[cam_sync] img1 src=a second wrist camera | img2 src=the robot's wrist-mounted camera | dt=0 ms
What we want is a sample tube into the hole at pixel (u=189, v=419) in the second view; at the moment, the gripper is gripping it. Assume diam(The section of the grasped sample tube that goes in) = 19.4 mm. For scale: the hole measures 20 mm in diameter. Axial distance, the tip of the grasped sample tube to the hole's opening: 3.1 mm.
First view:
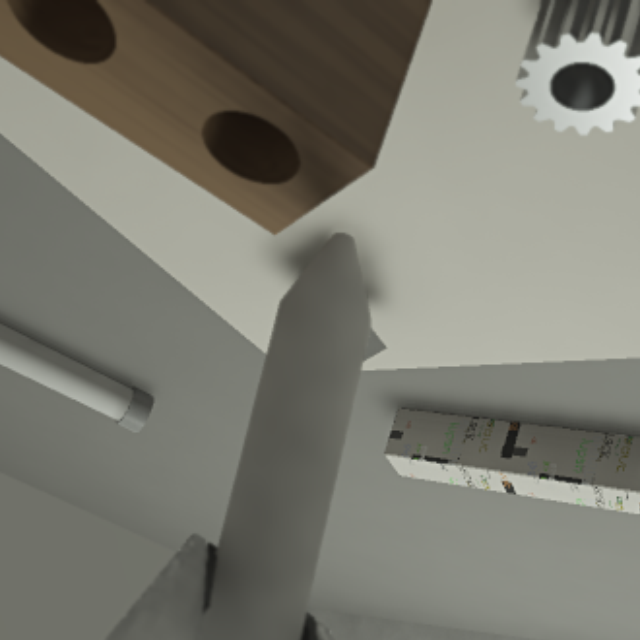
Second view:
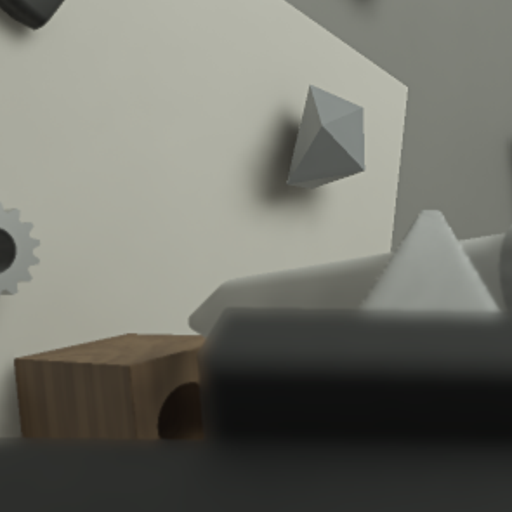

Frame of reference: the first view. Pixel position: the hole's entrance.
(250, 149)
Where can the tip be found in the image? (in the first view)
(343, 239)
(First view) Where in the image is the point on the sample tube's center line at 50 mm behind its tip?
(289, 465)
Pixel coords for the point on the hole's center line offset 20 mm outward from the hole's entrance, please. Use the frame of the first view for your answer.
(216, 237)
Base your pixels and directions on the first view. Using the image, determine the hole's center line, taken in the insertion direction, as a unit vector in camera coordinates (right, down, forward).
[0.32, -0.92, 0.22]
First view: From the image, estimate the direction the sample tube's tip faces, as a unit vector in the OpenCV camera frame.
[0.23, -0.95, 0.20]
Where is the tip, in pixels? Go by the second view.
(195, 321)
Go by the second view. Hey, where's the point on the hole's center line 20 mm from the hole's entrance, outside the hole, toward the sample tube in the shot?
(241, 425)
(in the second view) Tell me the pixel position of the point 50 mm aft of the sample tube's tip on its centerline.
(333, 304)
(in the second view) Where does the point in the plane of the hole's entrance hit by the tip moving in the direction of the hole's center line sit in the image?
(187, 321)
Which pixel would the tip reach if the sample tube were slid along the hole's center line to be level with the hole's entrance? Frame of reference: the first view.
(347, 226)
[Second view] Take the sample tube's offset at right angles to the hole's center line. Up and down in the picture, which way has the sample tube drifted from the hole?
Up
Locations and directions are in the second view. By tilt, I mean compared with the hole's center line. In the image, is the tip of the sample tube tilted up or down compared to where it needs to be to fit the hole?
down
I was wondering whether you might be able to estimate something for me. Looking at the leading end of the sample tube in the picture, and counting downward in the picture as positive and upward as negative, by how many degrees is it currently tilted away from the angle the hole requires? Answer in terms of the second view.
+5°
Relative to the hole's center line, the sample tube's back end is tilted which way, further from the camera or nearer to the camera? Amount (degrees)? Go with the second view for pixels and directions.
Nearer, 3 deg
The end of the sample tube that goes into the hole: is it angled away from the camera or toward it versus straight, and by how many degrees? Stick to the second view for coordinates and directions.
Away from the camera, 3°
